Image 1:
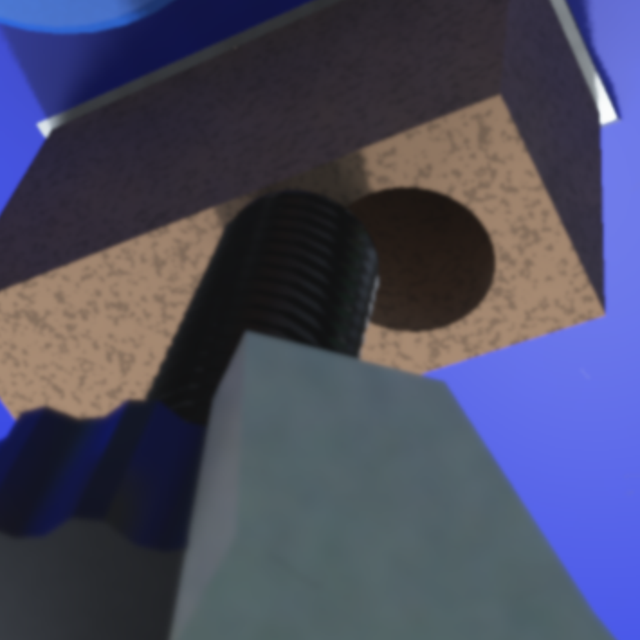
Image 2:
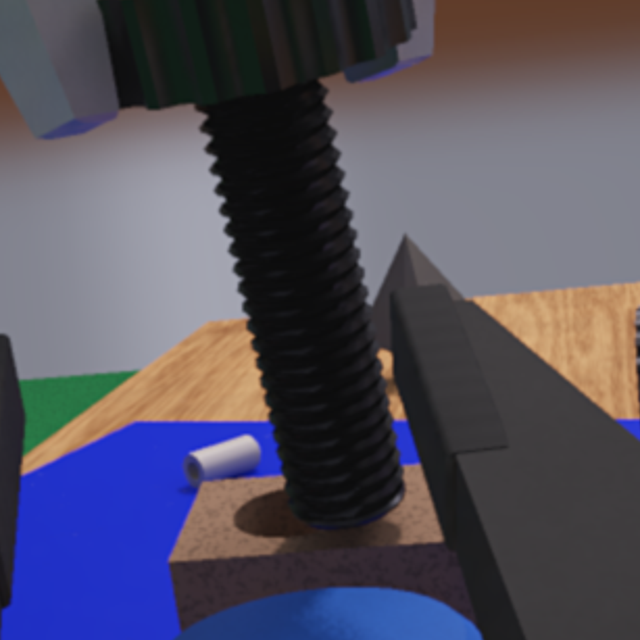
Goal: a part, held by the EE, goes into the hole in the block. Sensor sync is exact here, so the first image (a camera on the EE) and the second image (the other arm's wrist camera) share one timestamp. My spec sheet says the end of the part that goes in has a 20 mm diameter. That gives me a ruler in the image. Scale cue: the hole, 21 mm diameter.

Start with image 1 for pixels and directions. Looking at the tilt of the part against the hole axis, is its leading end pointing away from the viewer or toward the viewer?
away

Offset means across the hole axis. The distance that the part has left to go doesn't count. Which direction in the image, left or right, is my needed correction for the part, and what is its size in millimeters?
Right, 13.0 mm

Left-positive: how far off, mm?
13.0 mm
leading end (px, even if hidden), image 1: [298, 261]
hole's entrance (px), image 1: [408, 261]
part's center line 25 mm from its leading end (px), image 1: [264, 361]
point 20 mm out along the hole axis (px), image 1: [392, 357]
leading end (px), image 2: [349, 500]
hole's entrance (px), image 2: [293, 510]
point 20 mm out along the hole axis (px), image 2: [277, 401]
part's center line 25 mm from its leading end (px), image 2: [319, 363]
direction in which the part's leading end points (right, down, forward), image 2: [0.20, 0.90, 0.38]
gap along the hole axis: 4.3 mm
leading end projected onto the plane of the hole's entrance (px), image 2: [352, 524]
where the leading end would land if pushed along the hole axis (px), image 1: [303, 243]

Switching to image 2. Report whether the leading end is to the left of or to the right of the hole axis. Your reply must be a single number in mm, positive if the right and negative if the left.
9.5

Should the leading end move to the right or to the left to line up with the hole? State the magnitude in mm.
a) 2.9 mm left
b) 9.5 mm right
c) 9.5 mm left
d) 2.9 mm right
c
